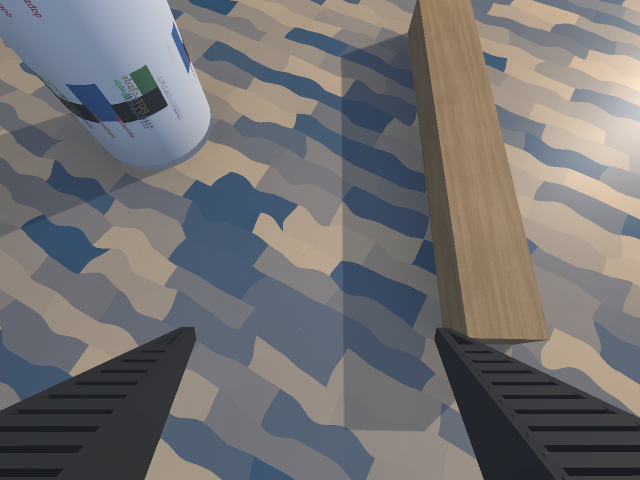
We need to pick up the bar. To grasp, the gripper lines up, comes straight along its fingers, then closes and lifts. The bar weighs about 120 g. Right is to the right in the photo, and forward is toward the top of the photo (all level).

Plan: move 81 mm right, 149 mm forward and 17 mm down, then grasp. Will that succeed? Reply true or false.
false

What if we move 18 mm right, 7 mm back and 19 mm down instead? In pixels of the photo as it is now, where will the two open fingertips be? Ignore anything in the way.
[259, 357] and [468, 357]

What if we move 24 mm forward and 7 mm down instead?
[210, 269] and [420, 270]

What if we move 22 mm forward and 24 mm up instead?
[177, 242] and [453, 243]
